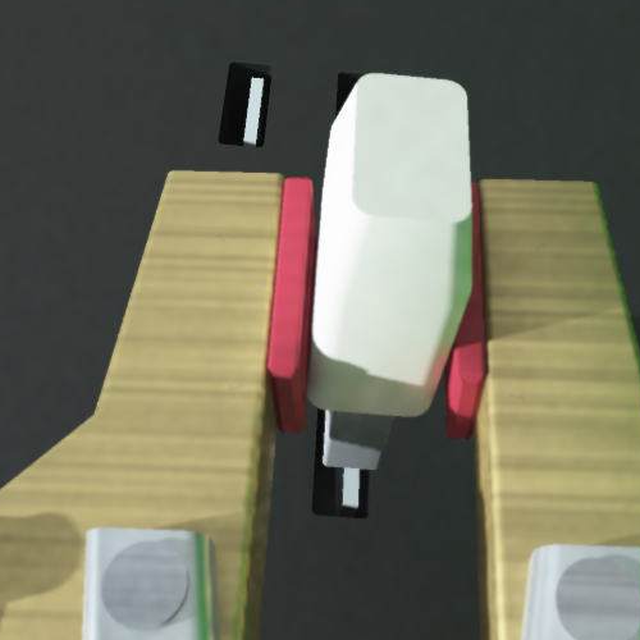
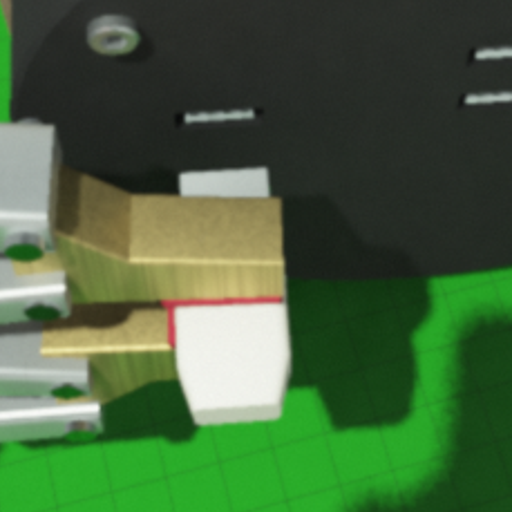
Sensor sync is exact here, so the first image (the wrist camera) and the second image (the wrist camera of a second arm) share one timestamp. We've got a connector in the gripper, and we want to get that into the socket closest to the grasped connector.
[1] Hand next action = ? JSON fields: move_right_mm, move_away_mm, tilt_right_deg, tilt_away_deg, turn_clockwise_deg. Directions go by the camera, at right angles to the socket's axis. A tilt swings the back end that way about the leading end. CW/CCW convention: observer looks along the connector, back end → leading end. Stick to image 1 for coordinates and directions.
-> {"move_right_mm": 0.0, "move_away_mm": -0.2, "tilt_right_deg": 0, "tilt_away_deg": 0, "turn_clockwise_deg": 0}
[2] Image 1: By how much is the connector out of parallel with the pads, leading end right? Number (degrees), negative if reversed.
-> -6
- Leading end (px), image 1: (353, 400)
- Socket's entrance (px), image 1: (343, 448)
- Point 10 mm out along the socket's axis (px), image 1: (354, 397)
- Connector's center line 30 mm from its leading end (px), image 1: (403, 180)
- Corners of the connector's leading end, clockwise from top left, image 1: (330, 334), (381, 339), (378, 471), (322, 467)
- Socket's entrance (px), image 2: (219, 119)
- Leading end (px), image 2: (224, 177)
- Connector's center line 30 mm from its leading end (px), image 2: (235, 387)
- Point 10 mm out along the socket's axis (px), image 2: (223, 182)
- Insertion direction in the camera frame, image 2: [-0.09, -0.87, 0.49]
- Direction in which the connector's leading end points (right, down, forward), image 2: [-0.08, -0.87, 0.49]
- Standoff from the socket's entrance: 9.1 mm
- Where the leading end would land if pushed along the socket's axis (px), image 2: (220, 119)
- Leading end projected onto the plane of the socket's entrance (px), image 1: (343, 446)
